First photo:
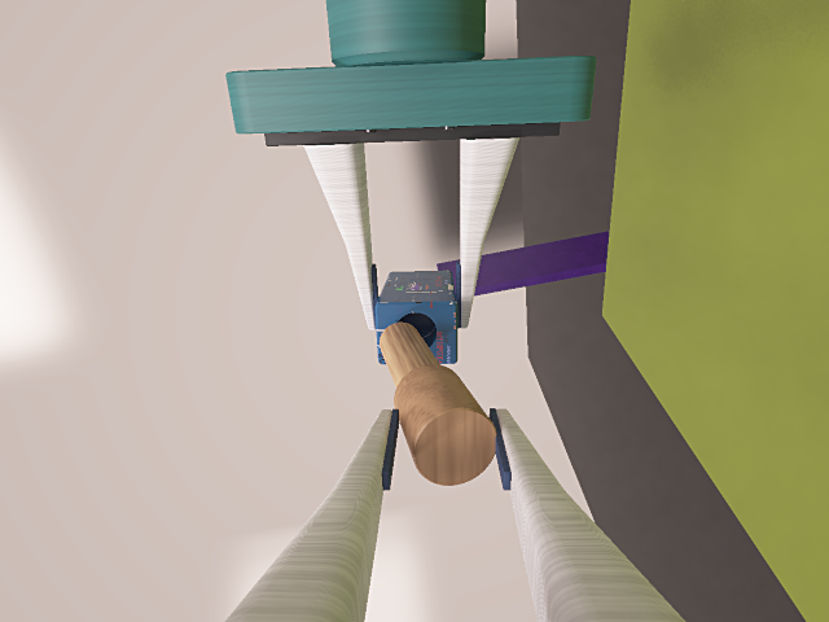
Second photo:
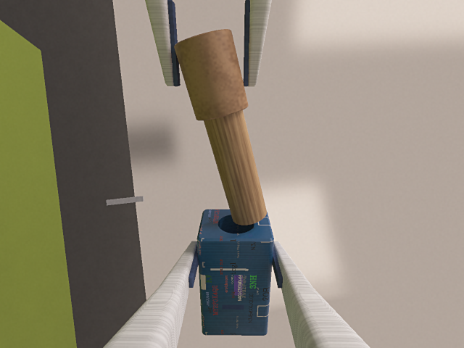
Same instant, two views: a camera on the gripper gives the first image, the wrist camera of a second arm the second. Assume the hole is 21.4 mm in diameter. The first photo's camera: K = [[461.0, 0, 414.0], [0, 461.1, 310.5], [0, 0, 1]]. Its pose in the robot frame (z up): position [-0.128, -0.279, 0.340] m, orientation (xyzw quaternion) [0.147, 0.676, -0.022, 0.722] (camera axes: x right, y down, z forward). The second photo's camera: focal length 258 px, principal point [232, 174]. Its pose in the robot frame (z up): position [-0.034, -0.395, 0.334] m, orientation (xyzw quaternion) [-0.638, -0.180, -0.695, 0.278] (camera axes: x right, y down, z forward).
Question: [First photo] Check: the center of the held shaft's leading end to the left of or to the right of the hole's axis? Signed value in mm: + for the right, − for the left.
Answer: -7.3
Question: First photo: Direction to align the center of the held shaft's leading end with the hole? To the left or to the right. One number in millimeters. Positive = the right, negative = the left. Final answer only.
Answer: +7.3
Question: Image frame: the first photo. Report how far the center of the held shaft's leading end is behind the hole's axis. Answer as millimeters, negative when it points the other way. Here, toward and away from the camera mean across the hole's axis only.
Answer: +5.0
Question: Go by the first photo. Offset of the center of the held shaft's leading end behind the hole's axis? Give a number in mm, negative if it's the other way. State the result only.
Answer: +5.0
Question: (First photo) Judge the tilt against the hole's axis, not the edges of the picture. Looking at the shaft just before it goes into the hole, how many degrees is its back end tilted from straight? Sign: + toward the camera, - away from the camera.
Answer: +3°
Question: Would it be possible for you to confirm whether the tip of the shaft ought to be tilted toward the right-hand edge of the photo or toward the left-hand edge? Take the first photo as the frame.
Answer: It ought to be tilted toward the right-hand edge.
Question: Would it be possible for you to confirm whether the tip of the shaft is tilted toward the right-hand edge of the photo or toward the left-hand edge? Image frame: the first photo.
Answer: It is tilted toward the left-hand edge.
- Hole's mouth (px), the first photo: [416, 332]
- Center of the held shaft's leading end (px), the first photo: [399, 341]
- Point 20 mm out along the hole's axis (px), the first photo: [414, 347]
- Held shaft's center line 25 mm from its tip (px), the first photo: [409, 360]
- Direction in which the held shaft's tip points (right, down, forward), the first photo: [-0.21, -0.28, 0.94]
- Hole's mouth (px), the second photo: [236, 223]
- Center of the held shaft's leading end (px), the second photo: [249, 214]
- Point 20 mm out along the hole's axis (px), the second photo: [236, 192]
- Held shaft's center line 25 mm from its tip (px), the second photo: [239, 177]
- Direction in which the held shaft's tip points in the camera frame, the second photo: [0.25, 0.90, 0.35]
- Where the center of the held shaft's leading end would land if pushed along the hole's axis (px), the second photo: [249, 220]
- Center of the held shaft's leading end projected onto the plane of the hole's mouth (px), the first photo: [400, 339]
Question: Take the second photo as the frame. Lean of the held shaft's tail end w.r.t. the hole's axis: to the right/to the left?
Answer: Left
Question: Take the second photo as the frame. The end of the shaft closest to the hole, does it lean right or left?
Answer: It leans right.
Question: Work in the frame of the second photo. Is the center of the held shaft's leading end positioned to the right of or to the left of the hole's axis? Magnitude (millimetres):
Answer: 8.0 mm right
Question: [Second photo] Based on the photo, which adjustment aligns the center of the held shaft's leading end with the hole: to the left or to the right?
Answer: Left
